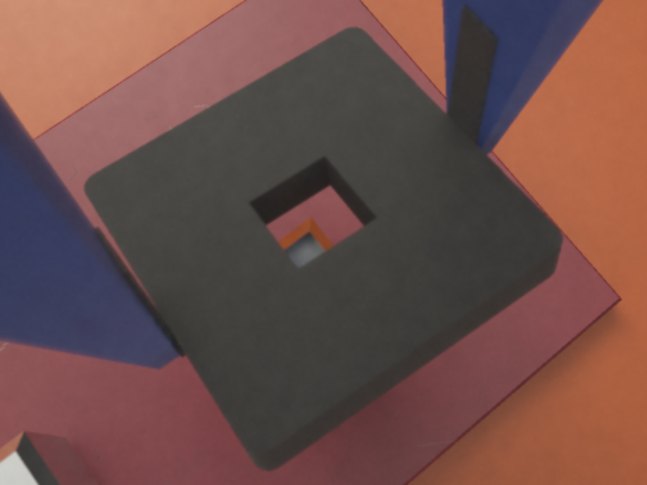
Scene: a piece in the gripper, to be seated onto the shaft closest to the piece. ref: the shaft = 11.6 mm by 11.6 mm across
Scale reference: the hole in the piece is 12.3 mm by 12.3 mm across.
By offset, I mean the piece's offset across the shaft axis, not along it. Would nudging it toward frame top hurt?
Yes
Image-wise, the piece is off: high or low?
High
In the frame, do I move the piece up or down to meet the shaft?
down
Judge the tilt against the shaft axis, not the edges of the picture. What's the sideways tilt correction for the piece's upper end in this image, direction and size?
Right, 9°
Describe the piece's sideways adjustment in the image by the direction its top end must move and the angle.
Right, 9°
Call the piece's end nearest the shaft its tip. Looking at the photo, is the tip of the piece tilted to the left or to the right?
To the right.
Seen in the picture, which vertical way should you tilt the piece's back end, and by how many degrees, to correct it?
Down, 15°
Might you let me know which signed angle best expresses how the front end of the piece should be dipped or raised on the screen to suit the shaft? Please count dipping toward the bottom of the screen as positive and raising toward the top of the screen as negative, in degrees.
-15°
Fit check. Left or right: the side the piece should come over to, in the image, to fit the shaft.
Left
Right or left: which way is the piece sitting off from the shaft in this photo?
right
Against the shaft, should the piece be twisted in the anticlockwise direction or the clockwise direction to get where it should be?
anticlockwise
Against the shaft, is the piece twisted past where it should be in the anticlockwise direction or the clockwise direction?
clockwise
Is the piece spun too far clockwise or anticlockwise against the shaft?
clockwise
